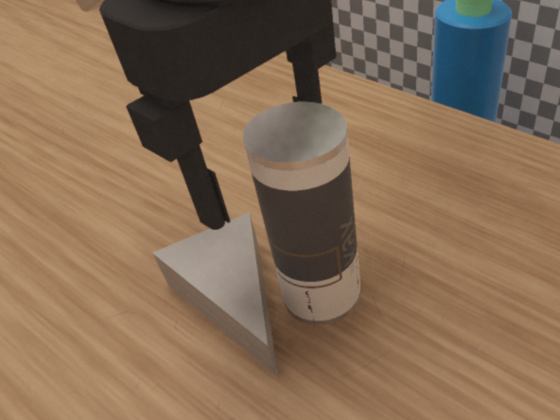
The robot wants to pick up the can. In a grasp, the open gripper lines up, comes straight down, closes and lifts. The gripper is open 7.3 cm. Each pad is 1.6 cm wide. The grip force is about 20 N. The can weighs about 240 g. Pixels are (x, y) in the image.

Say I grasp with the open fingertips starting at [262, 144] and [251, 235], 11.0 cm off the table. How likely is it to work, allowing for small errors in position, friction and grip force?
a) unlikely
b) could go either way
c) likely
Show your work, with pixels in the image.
Way in: clear.
The fingers overlap it by 2.4 cm from their tips.
They meet a corner or a slope.
That's too steep for friction to hold.
Answer: a
